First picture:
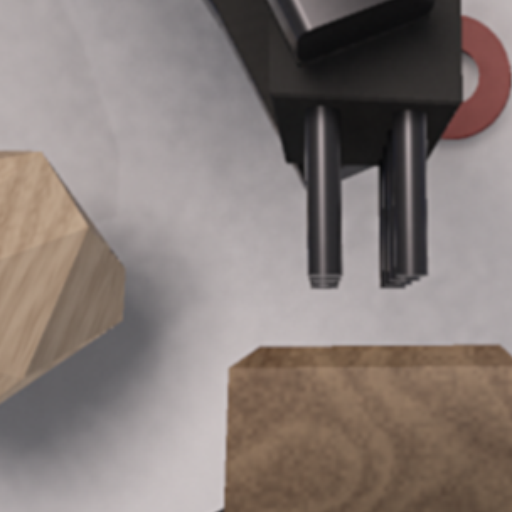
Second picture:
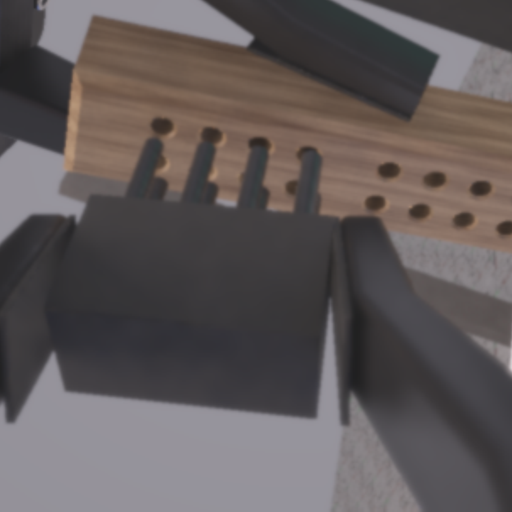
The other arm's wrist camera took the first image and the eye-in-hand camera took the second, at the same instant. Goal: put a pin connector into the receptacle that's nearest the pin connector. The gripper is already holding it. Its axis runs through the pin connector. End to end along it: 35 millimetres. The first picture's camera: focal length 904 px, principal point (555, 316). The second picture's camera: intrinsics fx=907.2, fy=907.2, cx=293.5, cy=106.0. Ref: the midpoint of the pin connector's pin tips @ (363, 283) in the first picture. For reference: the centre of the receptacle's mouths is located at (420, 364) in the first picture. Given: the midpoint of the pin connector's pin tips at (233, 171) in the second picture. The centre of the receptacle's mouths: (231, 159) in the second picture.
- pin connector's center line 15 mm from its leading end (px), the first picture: (361, 143)
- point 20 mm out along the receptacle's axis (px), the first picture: (421, 180)
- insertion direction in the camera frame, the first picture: [0.01, 0.99, -0.11]
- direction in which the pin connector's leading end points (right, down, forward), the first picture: [0.02, 1.00, -0.02]
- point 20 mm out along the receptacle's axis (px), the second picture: (219, 253)
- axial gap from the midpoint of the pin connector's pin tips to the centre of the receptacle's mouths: 8.8 mm
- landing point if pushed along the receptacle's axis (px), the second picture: (238, 132)
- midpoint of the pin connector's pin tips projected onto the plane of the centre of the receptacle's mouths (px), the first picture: (362, 364)

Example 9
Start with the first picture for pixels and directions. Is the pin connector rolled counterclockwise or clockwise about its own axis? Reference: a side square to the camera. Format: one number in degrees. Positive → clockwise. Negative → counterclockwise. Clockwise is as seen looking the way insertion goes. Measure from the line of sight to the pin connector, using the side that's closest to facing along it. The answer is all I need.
-2

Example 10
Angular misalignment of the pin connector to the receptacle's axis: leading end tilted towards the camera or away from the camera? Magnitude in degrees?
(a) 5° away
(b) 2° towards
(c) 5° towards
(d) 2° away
a

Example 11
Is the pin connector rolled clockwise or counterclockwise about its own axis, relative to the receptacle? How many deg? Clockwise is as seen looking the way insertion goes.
13° counterclockwise

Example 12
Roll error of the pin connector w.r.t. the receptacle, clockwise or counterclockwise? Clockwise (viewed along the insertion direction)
counterclockwise

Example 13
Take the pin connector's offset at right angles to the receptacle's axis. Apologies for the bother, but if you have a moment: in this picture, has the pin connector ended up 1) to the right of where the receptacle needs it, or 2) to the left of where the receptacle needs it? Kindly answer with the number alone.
2

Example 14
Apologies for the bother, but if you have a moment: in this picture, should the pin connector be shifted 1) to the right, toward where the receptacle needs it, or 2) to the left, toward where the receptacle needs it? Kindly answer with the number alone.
1

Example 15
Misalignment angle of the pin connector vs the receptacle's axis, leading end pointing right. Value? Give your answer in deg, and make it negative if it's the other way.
1

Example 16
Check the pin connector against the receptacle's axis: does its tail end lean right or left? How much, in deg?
1° left
